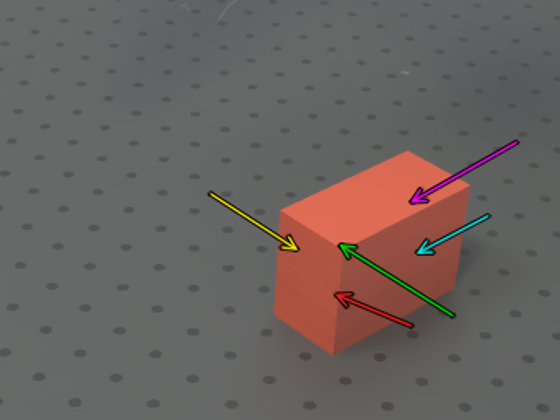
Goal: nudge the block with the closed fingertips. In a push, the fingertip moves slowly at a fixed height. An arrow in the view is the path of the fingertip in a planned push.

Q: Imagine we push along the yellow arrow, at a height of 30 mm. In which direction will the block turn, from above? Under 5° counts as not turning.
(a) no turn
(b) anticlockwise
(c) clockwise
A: b
